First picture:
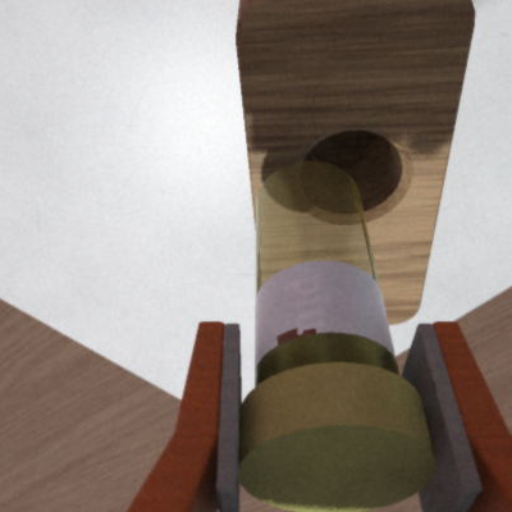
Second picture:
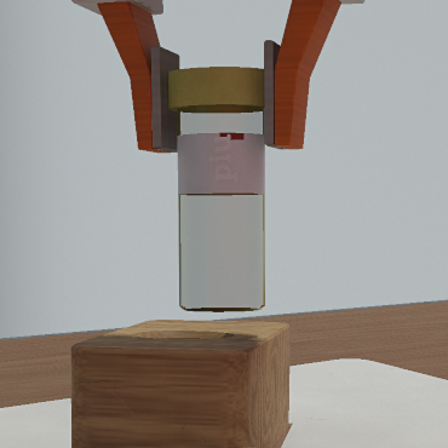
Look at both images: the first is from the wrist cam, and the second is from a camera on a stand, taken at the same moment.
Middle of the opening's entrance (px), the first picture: (351, 179)
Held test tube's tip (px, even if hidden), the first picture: (307, 202)
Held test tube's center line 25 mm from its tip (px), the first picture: (315, 283)
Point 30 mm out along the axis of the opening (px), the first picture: (368, 272)
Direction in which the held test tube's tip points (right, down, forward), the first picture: [0.01, -0.69, 0.72]
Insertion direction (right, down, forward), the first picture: [0.02, -0.69, 0.72]
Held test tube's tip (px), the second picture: (222, 309)
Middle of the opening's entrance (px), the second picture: (183, 334)
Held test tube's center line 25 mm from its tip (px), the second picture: (221, 216)
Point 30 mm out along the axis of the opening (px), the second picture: (184, 223)
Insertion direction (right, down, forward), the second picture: [-0.01, 0.99, 0.12]
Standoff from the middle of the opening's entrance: 7.0 mm
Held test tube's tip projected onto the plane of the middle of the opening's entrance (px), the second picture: (222, 335)
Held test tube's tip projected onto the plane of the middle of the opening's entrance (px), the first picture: (306, 183)
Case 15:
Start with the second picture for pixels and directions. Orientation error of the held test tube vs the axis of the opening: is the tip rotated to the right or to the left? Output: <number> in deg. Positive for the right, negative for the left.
1
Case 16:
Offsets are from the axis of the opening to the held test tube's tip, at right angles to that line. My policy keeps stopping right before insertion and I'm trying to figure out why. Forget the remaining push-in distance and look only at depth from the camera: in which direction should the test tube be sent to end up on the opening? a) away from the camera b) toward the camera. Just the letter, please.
a
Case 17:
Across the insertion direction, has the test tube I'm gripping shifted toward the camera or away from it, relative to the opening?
It has shifted toward the camera.
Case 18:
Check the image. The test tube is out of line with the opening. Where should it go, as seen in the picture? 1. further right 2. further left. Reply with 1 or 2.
2
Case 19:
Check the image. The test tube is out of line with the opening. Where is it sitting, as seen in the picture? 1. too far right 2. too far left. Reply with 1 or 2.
1
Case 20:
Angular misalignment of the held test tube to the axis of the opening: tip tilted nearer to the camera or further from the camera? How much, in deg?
0°
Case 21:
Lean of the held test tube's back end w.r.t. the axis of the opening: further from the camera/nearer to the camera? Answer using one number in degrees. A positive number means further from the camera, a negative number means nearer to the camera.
0
